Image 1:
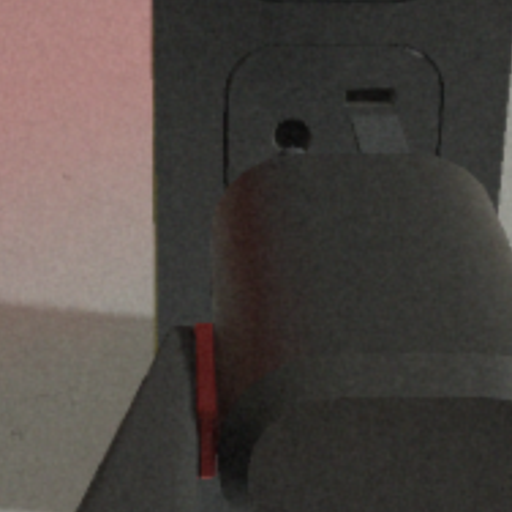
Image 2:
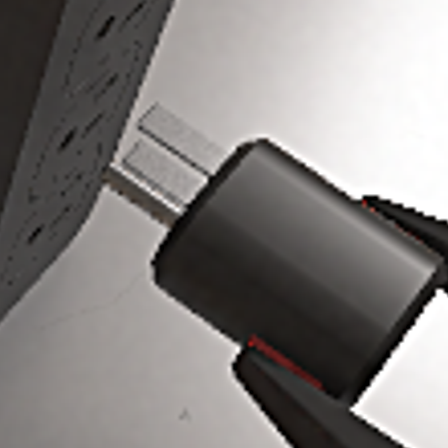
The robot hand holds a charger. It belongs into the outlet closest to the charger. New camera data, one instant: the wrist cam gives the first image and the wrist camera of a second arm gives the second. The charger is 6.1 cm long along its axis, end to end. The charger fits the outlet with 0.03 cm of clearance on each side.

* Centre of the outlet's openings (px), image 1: (332, 136)
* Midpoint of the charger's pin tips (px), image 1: (334, 160)
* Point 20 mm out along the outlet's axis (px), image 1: (349, 208)
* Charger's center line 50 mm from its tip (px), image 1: (391, 402)
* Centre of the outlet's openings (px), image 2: (84, 122)
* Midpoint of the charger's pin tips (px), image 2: (122, 150)
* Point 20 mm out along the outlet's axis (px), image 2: (170, 183)
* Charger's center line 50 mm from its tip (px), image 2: (349, 308)
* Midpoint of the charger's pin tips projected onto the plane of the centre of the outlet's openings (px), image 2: (83, 122)
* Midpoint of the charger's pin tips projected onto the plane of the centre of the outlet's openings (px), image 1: (327, 129)
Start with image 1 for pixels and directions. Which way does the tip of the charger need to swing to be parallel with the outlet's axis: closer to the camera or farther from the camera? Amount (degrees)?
0°
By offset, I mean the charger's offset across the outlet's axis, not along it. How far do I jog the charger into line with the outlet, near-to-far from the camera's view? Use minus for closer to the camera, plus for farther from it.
+1.3 mm
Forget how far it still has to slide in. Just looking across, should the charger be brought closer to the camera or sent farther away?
farther away
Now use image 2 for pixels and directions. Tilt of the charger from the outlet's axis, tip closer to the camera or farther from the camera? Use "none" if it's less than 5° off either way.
none
